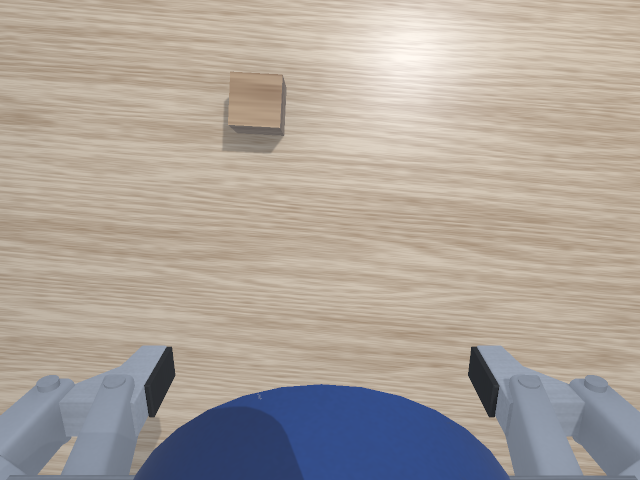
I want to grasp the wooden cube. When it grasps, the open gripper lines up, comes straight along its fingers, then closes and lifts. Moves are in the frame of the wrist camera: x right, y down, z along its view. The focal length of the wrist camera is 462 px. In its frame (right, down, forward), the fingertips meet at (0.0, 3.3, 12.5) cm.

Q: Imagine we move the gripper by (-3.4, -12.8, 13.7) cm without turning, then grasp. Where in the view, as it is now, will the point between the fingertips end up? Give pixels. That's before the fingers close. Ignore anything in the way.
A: (261, 71)

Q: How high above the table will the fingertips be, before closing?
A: 0.6 cm

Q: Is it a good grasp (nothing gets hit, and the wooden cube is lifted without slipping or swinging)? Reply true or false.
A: true

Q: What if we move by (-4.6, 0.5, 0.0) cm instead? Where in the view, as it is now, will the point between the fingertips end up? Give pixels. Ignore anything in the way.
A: (151, 377)

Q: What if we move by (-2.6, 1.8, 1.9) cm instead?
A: (237, 401)

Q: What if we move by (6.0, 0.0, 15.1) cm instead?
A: (420, 294)

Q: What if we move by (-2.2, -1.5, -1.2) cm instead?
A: (231, 310)

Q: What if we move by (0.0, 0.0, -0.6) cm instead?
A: (321, 366)
